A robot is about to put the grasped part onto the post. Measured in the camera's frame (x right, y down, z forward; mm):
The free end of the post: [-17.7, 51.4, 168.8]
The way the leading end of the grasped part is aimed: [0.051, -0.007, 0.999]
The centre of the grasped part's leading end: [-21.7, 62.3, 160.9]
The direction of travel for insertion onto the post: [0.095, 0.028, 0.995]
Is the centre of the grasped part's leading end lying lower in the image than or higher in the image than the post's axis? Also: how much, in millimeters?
Lower, 11.1 mm
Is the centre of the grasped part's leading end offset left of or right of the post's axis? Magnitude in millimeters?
Left, 3.2 mm
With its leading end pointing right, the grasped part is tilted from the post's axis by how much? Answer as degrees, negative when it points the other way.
-3
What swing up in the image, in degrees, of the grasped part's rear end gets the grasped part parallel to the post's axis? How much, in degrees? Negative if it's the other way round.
2
